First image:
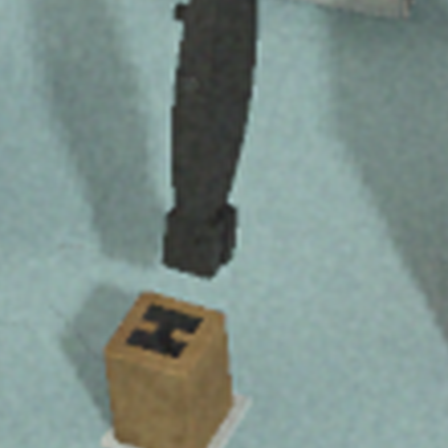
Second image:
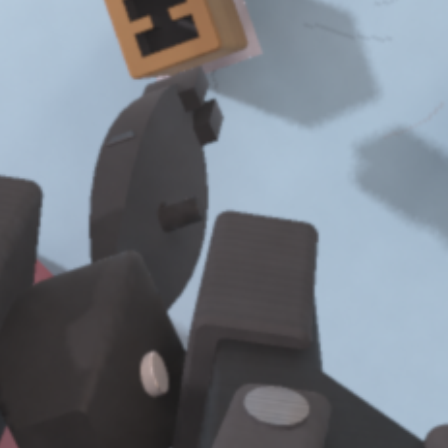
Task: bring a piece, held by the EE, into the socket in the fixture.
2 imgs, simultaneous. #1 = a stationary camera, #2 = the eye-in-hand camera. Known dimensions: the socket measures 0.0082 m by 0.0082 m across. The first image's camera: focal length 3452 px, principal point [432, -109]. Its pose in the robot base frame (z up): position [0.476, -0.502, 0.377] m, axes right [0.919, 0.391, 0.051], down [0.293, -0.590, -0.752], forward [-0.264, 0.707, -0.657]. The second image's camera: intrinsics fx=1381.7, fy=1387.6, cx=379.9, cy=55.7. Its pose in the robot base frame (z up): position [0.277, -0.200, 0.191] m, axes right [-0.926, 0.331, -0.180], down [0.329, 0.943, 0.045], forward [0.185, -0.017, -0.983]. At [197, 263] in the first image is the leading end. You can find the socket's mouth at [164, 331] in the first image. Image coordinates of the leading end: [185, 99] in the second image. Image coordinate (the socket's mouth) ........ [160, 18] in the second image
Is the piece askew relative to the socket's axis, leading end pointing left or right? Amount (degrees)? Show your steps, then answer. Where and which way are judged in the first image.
Leading end at [197, 263]
30 mm back along its center line: [216, 67]
If it were straight, that would be at [181, 104]
The difference has a component of 39.4 px right
At about 7.45 px/mm, that's 39.4 / 7.45 = 5.3 mm
Its tail end leans asin(5.3 / 30) = 10° that way, so its leading end points left
So: 10° left
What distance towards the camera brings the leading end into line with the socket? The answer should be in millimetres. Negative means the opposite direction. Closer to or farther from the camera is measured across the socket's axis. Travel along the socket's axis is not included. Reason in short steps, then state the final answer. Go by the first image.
The first image: leading end at [197, 263], socket at [164, 331]
The second image: leading end at [185, 99], socket at [160, 18]
Let g be the gap along the axis, d the offset away from the first image's camera, and s the offset to the right in the first image
s ≈ 5.6 mm
In the first image it looks 8.7 mm out along the axis: 0.7 g + 0.72 d - 0.01 s = 8.7
In the second image it looks -3.6 mm out along the axis: 0.25 g - 0.77 d + 0.59 s = -3.6
Solving: g = 2.5 mm, d = 9.8 mm
So: 9.8
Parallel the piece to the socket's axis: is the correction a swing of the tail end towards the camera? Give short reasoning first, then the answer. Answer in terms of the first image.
If it were straight, the piece would be seen about 45° from end-on
It's seen about 62° from end-on
Its tail end leans 62 - 45 = 17° away from the camera, so its leading end points towards the camera
So: yes
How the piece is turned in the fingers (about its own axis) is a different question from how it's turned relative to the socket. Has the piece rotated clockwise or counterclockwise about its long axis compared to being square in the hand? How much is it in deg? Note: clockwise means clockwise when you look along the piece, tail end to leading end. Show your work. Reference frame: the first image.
Across its leading end, its midline runs from [173, 256] to [222, 270]
Square in the fingers, that would run from [182, 251] to [213, 275]
So it's rolled about 30° counterclockwise
So: 30° counterclockwise
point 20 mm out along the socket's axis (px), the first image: [152, 226]
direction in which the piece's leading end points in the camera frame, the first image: [-0.11, 0.93, 0.36]
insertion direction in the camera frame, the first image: [0.03, 0.78, 0.63]
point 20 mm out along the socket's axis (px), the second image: [116, 16]
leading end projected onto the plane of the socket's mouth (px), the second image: [190, 99]
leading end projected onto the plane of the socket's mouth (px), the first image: [199, 276]
